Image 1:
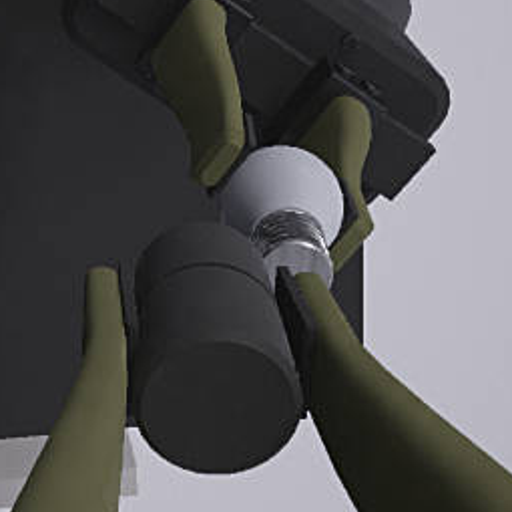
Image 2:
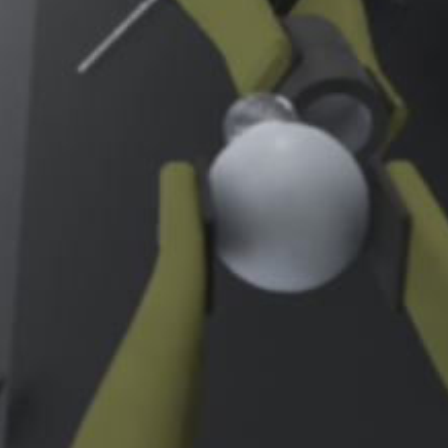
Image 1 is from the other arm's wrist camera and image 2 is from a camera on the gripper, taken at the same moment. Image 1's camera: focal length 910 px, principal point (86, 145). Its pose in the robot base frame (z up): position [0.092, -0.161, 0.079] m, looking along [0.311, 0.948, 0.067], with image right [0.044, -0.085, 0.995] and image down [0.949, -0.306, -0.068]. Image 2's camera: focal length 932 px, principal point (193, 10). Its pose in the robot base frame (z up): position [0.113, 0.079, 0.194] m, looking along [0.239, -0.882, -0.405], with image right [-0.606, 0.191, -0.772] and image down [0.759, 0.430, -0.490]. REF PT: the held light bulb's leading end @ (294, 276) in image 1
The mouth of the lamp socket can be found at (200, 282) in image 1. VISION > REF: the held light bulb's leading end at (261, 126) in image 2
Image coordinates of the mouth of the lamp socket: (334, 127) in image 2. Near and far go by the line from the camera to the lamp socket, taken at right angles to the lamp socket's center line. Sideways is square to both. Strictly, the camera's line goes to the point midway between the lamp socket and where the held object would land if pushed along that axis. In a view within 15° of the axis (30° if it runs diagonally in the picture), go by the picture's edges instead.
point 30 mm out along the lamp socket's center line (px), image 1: (189, 203)
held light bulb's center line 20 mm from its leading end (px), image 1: (283, 219)
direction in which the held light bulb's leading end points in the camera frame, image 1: [-0.12, 0.35, -0.93]
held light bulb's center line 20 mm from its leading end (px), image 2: (279, 186)
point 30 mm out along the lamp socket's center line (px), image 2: (382, 230)
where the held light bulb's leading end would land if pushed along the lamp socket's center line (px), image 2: (252, 99)
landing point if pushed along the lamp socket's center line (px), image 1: (304, 305)
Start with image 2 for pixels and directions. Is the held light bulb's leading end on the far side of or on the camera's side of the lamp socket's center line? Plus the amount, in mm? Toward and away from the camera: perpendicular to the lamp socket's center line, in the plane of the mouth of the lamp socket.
camera's side, 11 mm
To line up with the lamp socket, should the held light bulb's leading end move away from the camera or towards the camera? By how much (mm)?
away, 11 mm
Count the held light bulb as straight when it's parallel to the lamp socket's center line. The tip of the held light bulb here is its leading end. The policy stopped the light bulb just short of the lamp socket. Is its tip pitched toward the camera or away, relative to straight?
Its tip is pitched away from the camera.
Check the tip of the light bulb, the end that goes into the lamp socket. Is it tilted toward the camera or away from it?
Away from it
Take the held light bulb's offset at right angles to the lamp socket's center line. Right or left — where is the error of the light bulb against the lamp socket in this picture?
Left
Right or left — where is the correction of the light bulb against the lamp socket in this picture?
Right
